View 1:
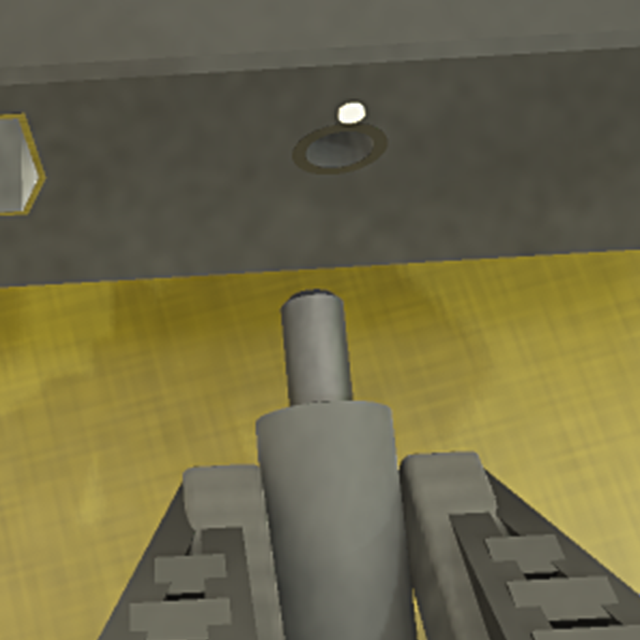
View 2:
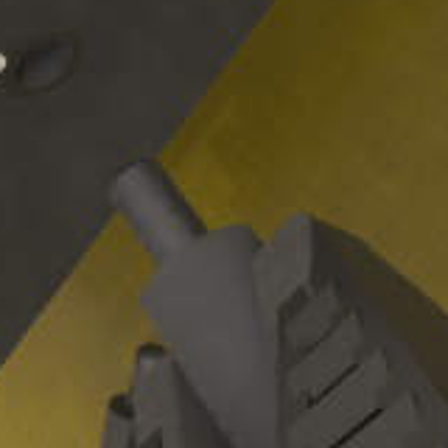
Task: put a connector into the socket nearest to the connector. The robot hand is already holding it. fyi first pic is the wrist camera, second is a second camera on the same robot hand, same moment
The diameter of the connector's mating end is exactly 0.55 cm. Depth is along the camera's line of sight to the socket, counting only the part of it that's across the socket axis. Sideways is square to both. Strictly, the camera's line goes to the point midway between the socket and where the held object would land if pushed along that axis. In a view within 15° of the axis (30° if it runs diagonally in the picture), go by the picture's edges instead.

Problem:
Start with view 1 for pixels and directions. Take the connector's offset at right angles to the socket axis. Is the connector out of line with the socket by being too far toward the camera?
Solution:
No

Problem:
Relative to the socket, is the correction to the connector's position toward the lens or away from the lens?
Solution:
Toward the lens

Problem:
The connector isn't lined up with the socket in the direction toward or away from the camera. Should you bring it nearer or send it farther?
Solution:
Nearer

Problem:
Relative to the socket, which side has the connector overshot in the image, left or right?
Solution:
Left

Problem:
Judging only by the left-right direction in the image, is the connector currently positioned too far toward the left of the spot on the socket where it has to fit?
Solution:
Yes
